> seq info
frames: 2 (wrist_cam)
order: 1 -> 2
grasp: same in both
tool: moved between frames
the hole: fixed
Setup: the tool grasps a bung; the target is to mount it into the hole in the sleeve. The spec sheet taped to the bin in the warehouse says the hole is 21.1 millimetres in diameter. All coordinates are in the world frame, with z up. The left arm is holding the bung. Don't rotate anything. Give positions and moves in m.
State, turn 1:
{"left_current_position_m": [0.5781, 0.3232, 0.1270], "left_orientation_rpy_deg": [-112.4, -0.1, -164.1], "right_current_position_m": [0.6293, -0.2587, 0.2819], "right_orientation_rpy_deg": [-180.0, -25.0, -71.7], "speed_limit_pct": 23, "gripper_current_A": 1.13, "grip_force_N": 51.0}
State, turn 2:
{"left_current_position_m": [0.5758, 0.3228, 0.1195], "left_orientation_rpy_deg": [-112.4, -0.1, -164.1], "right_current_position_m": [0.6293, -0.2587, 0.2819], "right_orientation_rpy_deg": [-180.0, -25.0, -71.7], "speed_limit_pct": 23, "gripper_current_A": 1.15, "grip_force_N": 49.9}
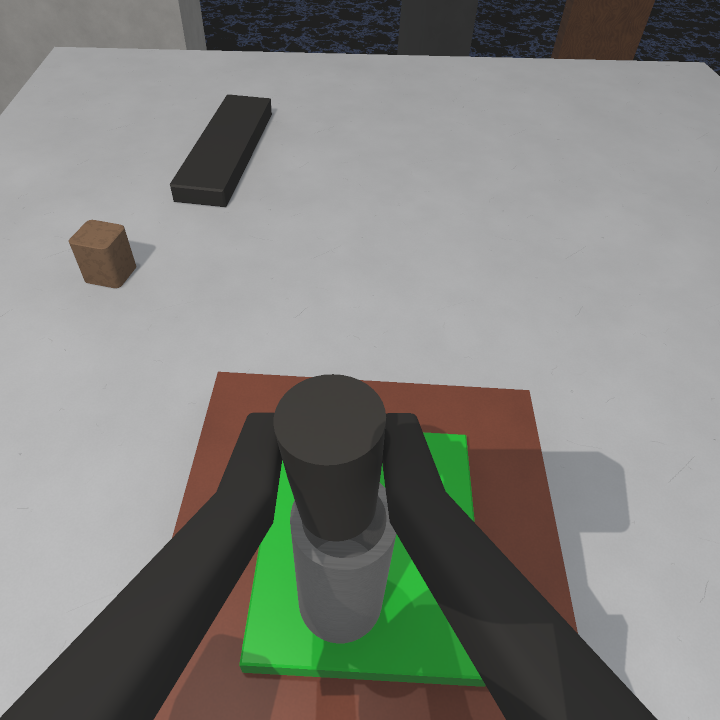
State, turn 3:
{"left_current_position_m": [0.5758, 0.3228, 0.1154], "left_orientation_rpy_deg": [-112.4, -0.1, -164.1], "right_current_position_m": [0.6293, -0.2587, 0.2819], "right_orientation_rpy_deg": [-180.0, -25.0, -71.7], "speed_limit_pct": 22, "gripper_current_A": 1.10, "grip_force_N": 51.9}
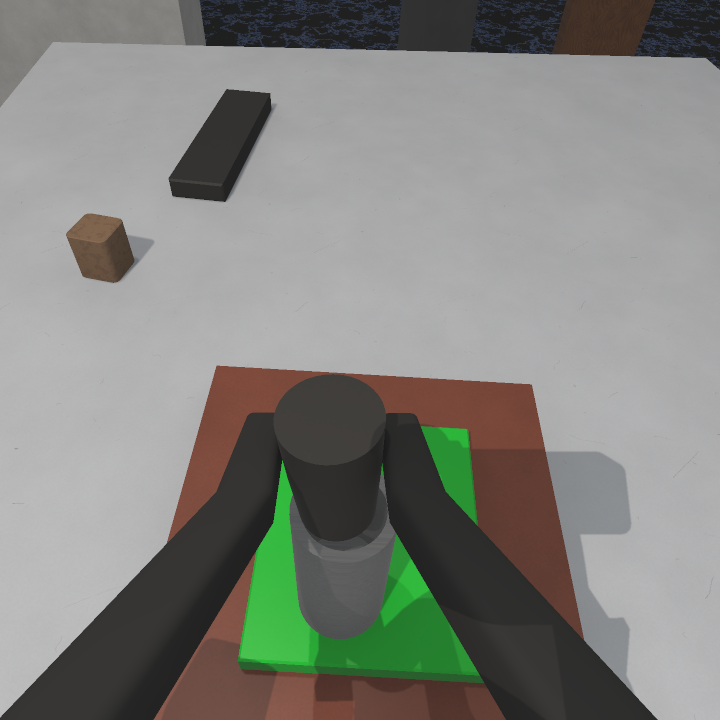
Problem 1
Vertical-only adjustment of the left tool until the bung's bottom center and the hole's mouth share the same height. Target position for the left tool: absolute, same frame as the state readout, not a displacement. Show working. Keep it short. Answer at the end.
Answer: Now at [0.5758, 0.3228, 0.1154]
Move by [0.0000, 0.0000, -0.0021]
x: 0.5758 + 0.0000 = 0.5758
y: 0.3228 + 0.0000 = 0.3228
z: 0.1154 - 0.0021 = 0.1133
=> [0.5758, 0.3228, 0.1133]
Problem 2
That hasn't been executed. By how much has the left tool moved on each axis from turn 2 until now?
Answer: [0.0000, 0.0000, -0.0041]
